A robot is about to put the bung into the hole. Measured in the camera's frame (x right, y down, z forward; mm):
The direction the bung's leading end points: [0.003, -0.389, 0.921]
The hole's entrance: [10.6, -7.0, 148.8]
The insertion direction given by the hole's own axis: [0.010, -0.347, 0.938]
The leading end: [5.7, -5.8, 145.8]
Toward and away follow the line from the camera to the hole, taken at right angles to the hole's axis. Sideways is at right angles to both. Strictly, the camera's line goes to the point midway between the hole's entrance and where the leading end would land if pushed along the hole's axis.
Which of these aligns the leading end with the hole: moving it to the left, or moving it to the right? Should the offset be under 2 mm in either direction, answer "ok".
right
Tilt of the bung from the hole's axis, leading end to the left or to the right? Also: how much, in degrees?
0.0°
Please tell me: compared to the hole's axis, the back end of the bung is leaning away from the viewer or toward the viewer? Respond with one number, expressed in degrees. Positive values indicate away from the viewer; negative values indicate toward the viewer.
2.6
